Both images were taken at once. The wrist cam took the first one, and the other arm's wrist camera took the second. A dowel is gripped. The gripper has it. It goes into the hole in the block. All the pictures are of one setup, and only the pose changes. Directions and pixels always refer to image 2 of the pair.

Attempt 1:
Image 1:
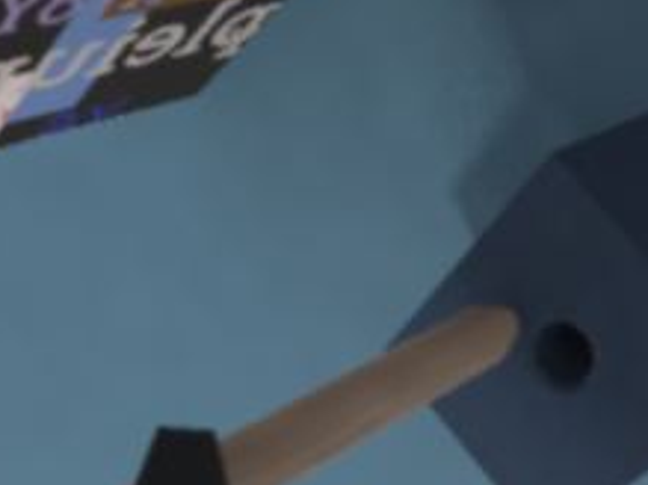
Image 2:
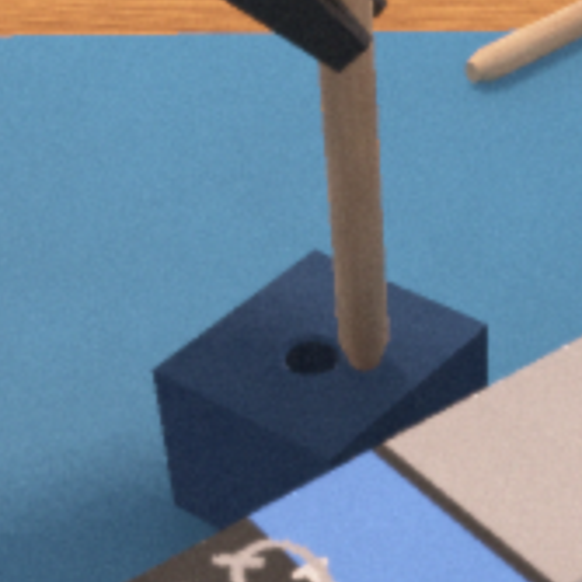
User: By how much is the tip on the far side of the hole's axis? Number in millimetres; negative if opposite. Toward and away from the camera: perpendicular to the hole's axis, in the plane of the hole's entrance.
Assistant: -2.6

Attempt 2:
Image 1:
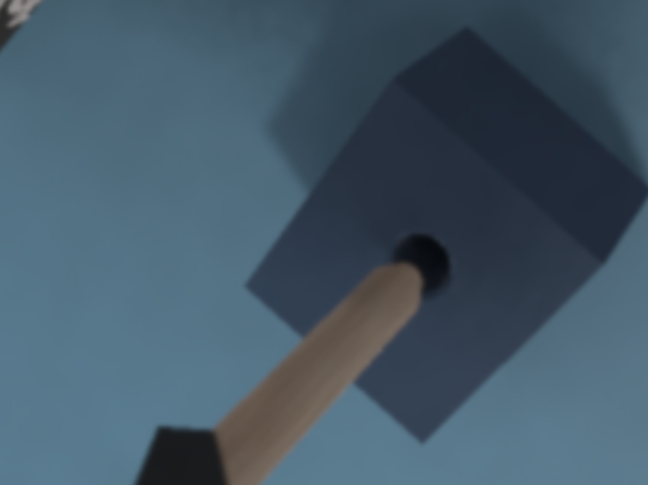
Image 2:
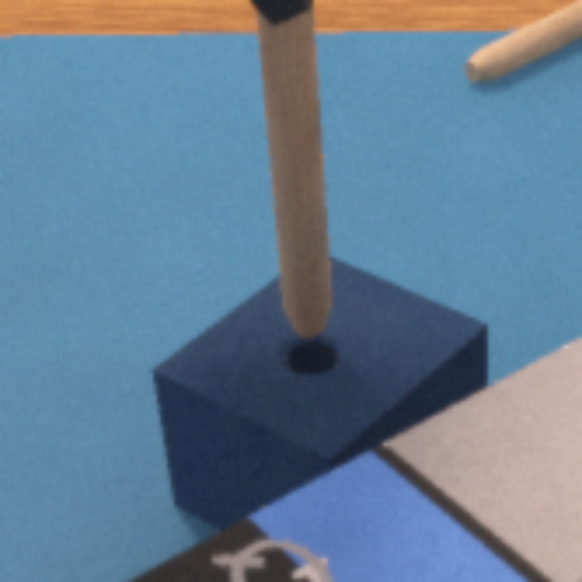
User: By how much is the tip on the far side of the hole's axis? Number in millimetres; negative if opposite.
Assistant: 0.0
